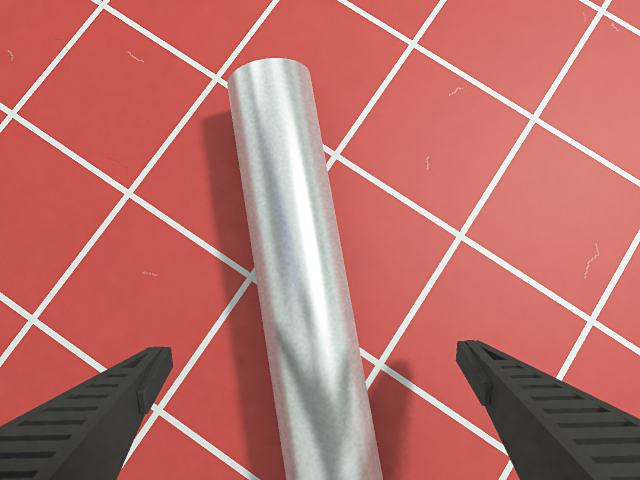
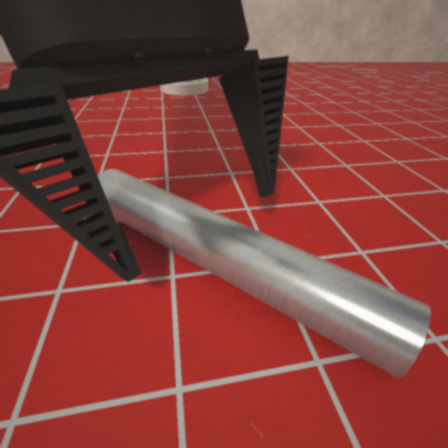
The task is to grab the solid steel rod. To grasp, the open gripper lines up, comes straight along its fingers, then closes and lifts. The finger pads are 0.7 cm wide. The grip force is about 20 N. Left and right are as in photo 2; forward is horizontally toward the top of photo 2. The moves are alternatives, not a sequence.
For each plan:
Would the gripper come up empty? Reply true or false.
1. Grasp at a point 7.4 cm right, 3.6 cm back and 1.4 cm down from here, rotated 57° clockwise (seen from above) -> true
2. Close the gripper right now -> true
